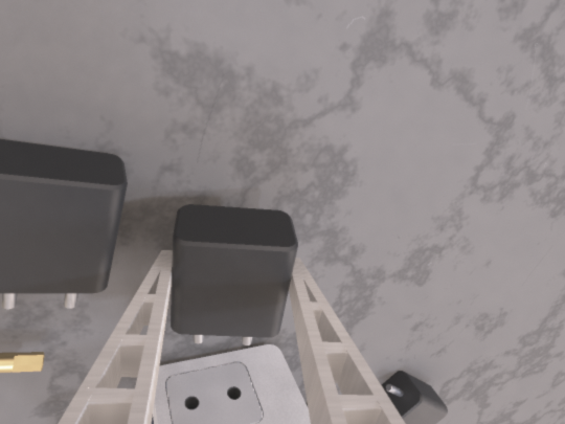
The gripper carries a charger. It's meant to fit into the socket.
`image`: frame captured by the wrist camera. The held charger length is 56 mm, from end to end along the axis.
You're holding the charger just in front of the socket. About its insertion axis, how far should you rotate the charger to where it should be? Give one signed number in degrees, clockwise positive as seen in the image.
-16°
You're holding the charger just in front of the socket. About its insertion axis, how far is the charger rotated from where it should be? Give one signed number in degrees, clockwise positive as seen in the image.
+16°
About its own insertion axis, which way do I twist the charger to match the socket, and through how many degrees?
Counterclockwise, through 16 degrees.
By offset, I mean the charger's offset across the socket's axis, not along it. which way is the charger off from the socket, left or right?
right
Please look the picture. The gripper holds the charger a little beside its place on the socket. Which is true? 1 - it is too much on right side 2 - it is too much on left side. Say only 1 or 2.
1
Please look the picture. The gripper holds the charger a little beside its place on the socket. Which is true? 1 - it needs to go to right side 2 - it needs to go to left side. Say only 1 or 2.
2
